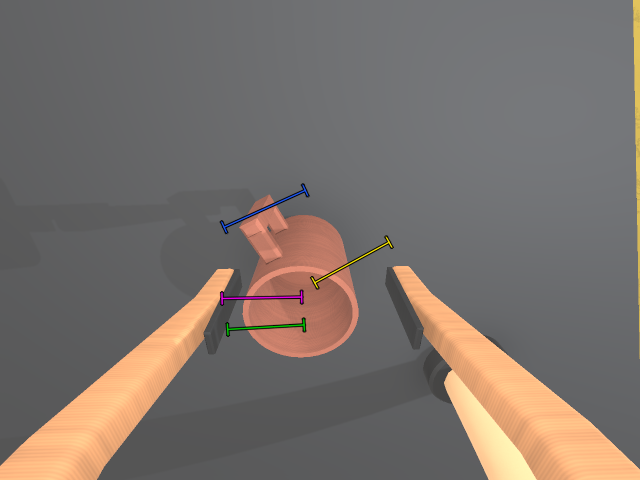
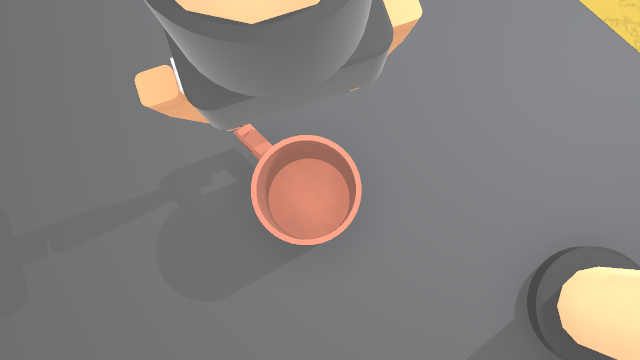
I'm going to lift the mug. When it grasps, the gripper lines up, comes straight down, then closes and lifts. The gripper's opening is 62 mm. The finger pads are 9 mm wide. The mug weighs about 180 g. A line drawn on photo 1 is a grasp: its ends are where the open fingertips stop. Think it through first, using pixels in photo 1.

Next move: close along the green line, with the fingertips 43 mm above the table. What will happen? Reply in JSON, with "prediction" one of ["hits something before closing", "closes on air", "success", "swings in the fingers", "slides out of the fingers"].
Open fingertips: (227, 329) and (304, 324)
Way in: clear.
Between the pads: nothing. They close 4 mm to the side of it.
Answer: {"prediction": "closes on air"}
